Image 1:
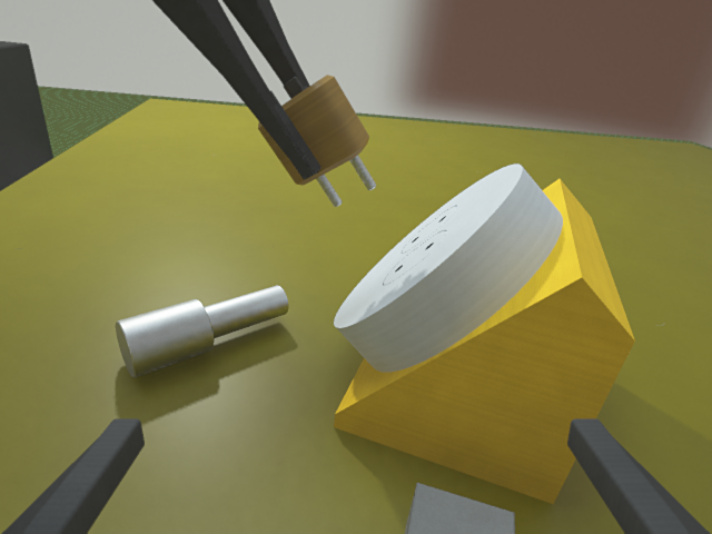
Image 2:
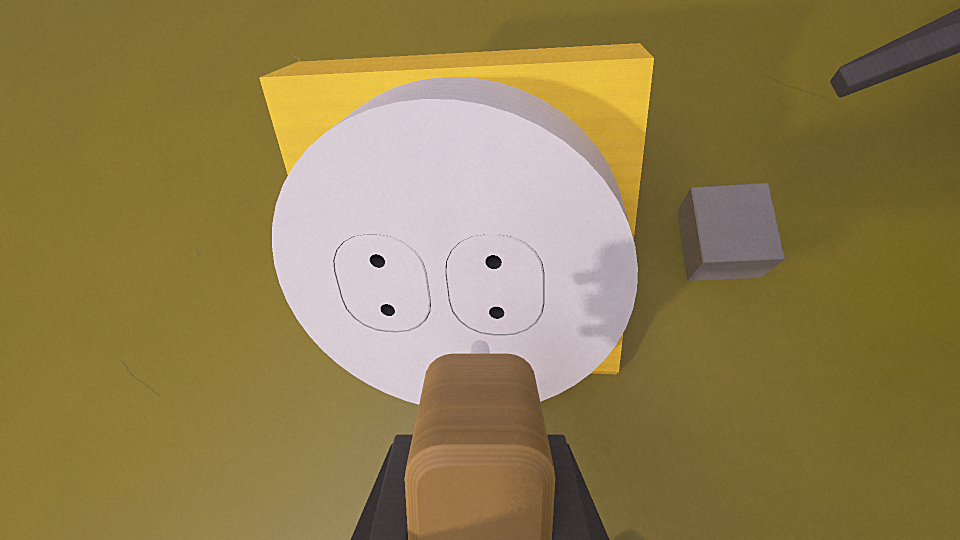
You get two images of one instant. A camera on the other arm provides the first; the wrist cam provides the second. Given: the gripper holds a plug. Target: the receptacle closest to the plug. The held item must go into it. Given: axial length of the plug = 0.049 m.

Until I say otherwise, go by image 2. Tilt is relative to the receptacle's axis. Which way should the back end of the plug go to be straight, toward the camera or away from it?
Away from the camera, by 15°.
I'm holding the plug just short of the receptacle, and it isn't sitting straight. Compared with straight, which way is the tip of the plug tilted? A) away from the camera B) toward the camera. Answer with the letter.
A
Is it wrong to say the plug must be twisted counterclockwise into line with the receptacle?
No
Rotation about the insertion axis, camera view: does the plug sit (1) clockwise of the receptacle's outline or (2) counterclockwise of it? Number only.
1
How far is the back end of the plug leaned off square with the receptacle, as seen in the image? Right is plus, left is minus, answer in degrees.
5°
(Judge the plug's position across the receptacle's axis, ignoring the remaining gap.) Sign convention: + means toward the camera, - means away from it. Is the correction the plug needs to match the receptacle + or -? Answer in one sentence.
The correction is +.
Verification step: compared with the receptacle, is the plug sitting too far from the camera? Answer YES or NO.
YES
